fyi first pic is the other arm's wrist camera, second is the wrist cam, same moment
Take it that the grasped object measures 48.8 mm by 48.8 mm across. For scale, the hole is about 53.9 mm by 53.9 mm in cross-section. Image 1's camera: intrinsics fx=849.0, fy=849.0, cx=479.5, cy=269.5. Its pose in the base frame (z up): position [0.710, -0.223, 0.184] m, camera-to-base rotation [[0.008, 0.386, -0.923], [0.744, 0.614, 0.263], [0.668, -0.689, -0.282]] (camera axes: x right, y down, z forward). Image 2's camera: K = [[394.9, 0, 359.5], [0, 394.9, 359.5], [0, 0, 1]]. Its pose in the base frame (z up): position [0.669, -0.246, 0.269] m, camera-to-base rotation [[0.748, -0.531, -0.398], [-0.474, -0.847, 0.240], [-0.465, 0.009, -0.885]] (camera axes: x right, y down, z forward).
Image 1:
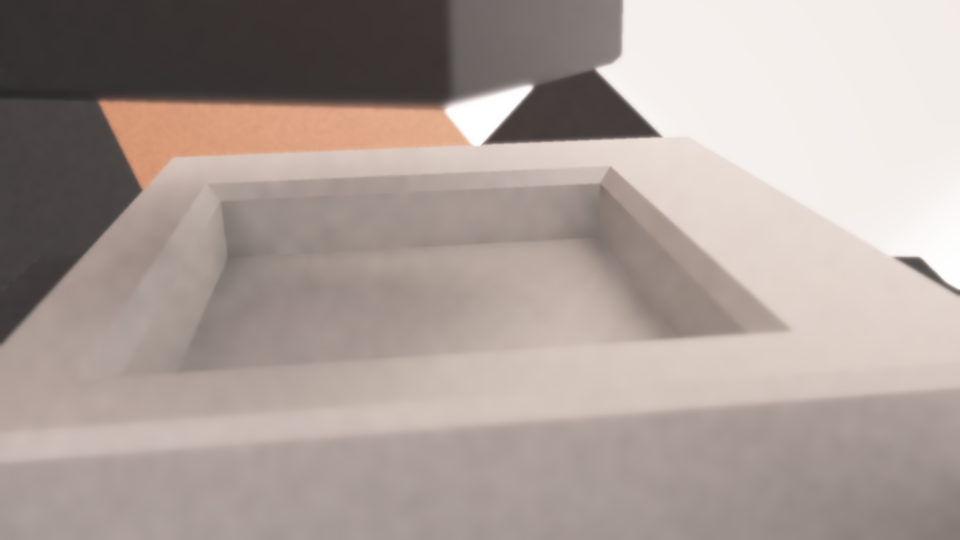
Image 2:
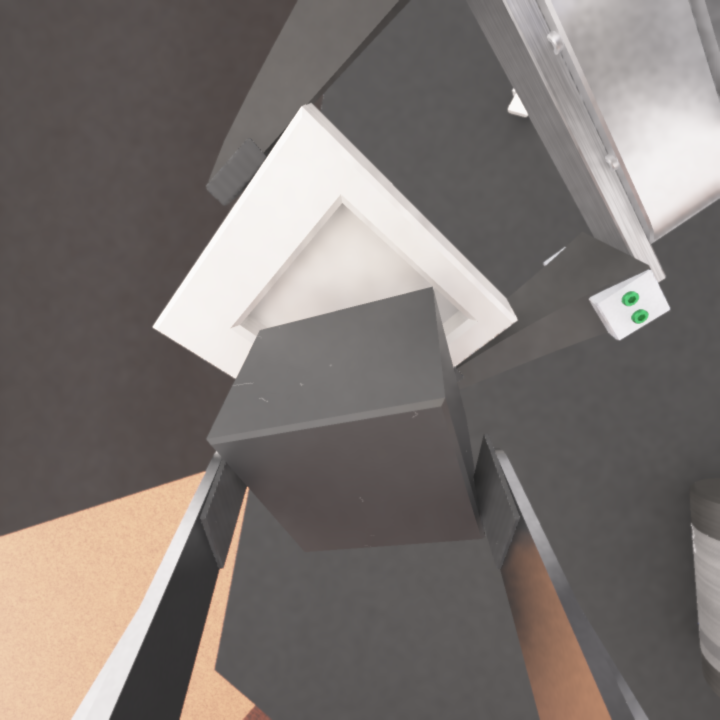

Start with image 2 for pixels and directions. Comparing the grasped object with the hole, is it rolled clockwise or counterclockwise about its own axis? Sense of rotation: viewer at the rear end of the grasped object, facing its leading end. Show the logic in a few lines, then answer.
Across its leading end, its midline runs from (299, 388) to (448, 359)
Matched to the hole, that would run from (322, 411) to (428, 329)
So it's rolled about 29° clockwise
So: Clockwise
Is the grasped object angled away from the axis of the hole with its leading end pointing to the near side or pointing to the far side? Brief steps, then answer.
If it were straight, the grasped object would be seen about 39° from end-on
It's seen about 42° from end-on
Its rear end leans 42 - 39 = 3° to the far side, so its leading end points to the near side
So: Near side
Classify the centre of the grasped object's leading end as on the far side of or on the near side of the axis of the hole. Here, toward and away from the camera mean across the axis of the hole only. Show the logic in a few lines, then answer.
Image 2: leading end at (369, 374), hole at (351, 325)
Image 1: leading end at (334, 78), hole at (427, 239)
Let g be the gap along the axis, d the offset away from image 2's camera, and s the offset to the right in image 2
s ≈ 6.8 mm
In image 2 it looks 14.1 mm out along the axis: 0.53 g + 0.85 d - 0.04 s = 14.1
In image 1 it looks 16.9 mm out along the axis: 0.95 g + 0.24 d - 0.21 s = 16.9
Solving: g = 17.8 mm, d = 5.8 mm
So: Far side
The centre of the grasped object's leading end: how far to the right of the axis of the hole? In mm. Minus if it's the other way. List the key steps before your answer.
Leading end at (369, 374), hole at (351, 325)
Gap along the axis ≈ 18.0 mm
Pushed straight in, it lands at (371, 341)
Its miss has a component of 20.6 px right
Scale that way ≈ 3.01 px/mm
Offset = 20.6 / 3.01 = 6.8 mm
So: 6.8
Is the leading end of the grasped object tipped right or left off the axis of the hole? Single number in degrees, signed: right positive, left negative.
2
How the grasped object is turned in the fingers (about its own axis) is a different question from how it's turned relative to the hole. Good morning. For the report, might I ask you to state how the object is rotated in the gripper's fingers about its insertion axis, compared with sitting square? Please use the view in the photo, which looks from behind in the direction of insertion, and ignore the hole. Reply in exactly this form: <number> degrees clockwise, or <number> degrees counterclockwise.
19 degrees counterclockwise
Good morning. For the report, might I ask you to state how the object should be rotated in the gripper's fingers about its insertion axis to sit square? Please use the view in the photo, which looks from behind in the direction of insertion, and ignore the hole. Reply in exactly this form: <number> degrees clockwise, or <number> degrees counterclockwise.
19 degrees clockwise
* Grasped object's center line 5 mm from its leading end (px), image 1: (330, 28)
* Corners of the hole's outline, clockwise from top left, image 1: (218, 186), (600, 169), (760, 322), (109, 366)
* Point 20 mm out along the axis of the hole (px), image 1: (420, 56)
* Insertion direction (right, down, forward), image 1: [0.01, 0.93, 0.36]
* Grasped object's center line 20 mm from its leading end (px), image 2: (364, 425)
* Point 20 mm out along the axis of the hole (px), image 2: (347, 361)
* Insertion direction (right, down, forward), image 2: [0.04, -0.60, 0.80]
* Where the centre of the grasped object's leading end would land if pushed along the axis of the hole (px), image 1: (346, 242)
